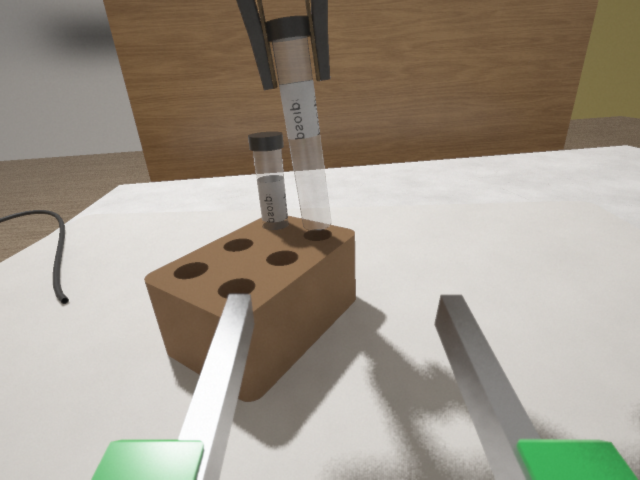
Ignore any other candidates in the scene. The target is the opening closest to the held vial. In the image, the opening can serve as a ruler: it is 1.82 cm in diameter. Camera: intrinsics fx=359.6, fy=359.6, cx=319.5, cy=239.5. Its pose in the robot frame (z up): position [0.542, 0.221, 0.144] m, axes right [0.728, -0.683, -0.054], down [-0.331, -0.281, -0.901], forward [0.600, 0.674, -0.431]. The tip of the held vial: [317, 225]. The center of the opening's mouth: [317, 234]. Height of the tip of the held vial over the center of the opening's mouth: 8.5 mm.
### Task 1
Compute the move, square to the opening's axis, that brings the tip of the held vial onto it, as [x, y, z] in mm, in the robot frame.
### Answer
[3.2, 3.9, 0.0]

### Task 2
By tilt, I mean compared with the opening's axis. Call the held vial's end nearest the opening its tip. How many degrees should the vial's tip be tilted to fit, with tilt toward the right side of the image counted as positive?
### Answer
-5°

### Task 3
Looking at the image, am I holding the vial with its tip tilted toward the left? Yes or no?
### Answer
No

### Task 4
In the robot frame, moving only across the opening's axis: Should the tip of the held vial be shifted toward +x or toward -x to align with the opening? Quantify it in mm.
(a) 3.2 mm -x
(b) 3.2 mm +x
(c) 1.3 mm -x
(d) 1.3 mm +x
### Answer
b

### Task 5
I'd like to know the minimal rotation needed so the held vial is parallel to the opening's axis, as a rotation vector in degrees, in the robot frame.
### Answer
[3, 3, 0]

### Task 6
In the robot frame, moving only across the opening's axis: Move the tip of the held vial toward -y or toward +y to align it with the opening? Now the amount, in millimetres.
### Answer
+y, 3.9 mm

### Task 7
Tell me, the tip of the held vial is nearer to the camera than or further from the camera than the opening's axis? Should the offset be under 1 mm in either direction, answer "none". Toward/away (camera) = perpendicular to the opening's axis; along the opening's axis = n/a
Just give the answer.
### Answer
Nearer

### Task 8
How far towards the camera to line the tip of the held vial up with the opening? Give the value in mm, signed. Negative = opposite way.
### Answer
-5.1
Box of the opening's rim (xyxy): [303, 228, 332, 240]
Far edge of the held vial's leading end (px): [317, 220]
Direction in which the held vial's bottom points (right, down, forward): [0.13, 0.89, 0.43]
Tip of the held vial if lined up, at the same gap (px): [317, 222]
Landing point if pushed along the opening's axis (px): [318, 238]
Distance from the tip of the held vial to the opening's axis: 5.1 mm
